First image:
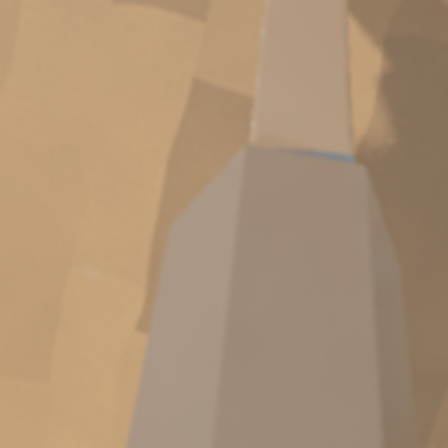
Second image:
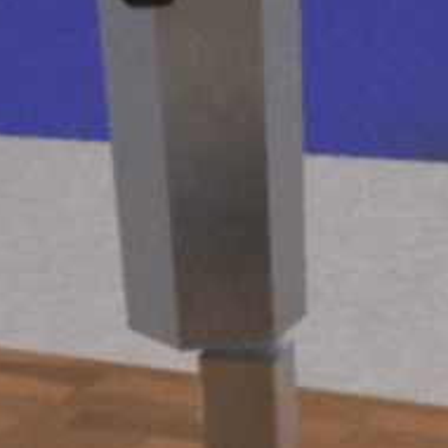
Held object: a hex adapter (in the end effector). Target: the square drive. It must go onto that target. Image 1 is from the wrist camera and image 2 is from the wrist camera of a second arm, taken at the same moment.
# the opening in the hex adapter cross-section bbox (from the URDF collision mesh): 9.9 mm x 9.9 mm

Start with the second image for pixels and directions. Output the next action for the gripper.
Turn the hex adapter 7° counterclockwise, as seen from its tail end. Move the hex adapter 3.2 mm right and 1.8 mm toward the camera. Then push it straight on.
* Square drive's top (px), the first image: (297, 198)
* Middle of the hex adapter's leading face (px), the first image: (285, 244)
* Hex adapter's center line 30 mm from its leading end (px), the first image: (276, 432)
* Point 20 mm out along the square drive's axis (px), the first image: (294, 306)
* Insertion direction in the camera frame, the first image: [0.05, -0.53, 0.84]
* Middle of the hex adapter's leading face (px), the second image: (218, 323)
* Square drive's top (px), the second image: (246, 347)
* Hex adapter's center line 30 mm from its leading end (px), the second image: (202, 52)
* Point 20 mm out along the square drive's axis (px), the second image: (238, 173)
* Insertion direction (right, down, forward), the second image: [0.02, 0.88, 0.47]
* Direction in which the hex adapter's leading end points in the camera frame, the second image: [0.02, 0.88, 0.47]
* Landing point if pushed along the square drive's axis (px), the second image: (219, 343)
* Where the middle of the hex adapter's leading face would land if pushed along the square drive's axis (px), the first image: (286, 232)
